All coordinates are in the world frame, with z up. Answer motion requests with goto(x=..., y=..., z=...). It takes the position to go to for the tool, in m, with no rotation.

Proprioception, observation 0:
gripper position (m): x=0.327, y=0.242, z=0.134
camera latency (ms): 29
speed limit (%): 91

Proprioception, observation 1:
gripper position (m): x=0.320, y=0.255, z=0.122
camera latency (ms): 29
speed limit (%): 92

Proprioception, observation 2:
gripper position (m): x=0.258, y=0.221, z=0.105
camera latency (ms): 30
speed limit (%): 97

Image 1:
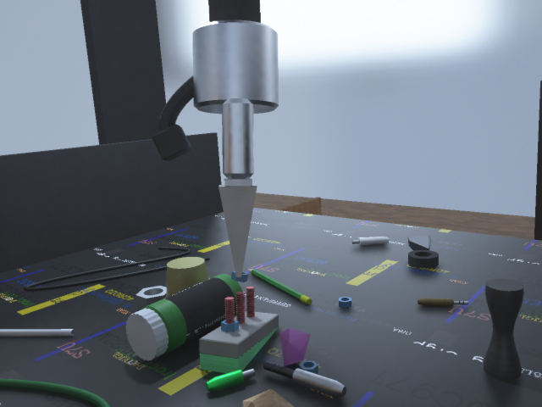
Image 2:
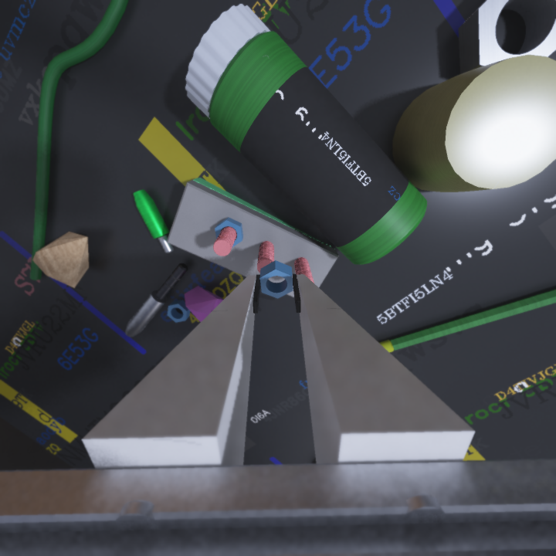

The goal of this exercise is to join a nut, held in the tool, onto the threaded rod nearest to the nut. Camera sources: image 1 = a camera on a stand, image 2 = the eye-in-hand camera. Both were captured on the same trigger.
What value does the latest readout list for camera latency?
30 ms
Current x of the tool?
0.258
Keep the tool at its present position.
goto(x=0.258, y=0.221, z=0.105)
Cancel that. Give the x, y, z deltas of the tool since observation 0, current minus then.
x=-0.069, y=-0.021, z=-0.029
